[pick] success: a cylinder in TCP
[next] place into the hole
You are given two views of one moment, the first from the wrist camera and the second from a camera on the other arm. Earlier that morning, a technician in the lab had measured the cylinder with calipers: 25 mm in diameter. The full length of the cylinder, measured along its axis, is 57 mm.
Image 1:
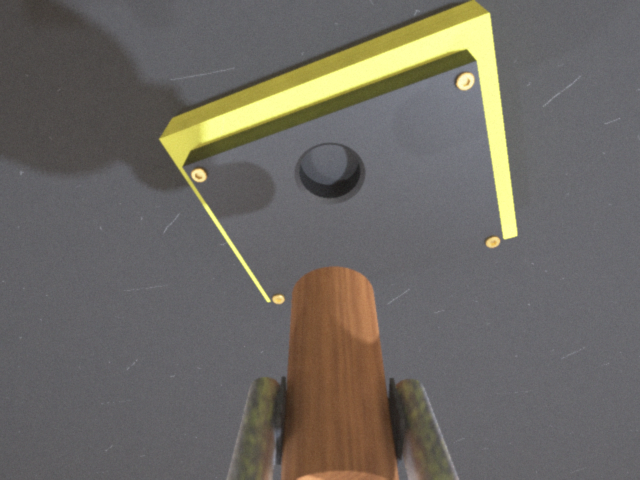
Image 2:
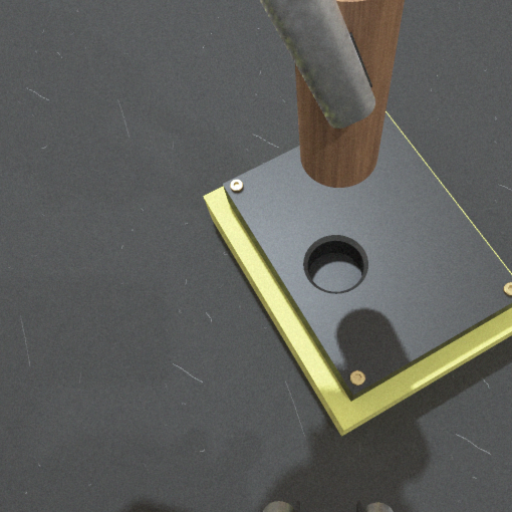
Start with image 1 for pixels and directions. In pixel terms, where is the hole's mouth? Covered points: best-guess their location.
[329, 175]
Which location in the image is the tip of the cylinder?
[332, 296]
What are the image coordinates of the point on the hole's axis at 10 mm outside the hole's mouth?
[330, 187]
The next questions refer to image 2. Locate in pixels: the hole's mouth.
[335, 263]
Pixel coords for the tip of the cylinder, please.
[339, 154]
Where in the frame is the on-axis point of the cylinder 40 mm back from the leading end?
[345, 36]
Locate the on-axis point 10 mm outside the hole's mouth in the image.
[336, 253]
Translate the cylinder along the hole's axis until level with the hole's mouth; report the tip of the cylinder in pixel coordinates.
[332, 264]
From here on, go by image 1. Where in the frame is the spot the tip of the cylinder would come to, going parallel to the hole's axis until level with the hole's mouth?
[330, 171]
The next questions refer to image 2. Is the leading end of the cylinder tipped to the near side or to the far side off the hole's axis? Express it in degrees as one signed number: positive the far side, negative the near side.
-1
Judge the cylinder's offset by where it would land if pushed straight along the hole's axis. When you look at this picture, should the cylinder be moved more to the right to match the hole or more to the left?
right
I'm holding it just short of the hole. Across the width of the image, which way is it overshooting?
To the left.
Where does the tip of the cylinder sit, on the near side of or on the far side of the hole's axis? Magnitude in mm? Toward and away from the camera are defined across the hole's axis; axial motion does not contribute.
0 mm
